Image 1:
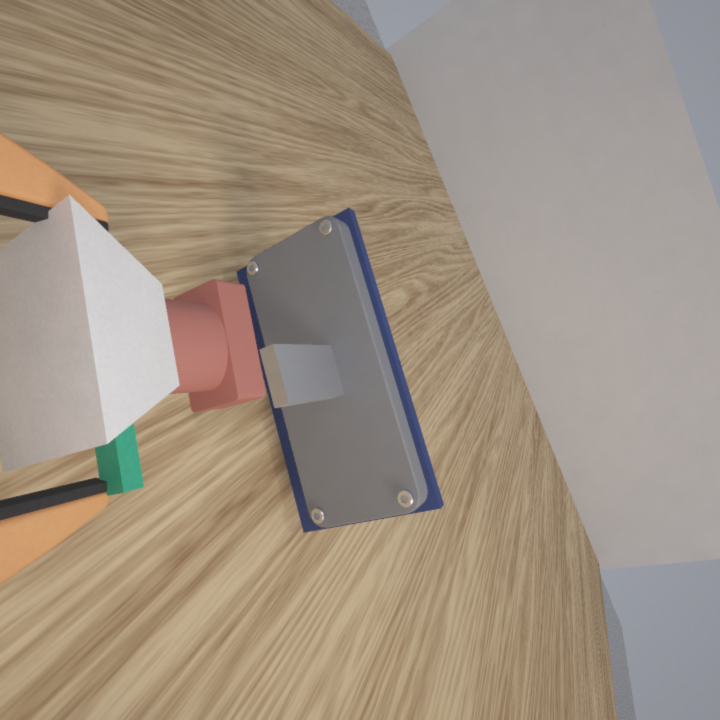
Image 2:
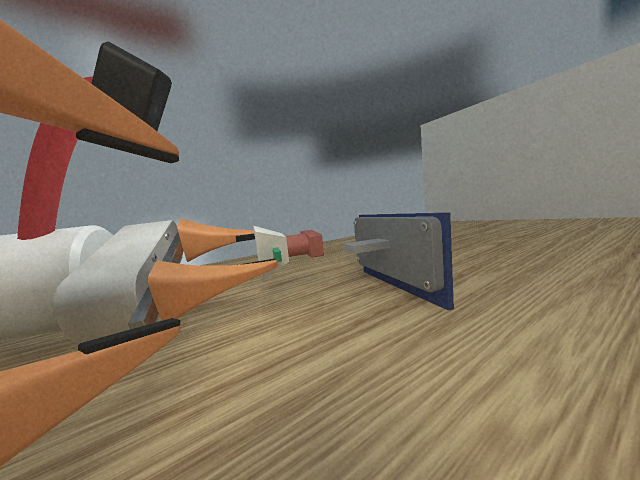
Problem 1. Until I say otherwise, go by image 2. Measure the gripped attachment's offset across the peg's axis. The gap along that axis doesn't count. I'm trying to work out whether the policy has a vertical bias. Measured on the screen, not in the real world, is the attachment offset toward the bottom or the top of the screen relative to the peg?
Top
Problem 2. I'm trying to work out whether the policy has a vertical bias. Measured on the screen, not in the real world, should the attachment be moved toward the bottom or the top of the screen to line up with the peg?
Bottom
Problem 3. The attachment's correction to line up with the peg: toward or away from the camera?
Toward
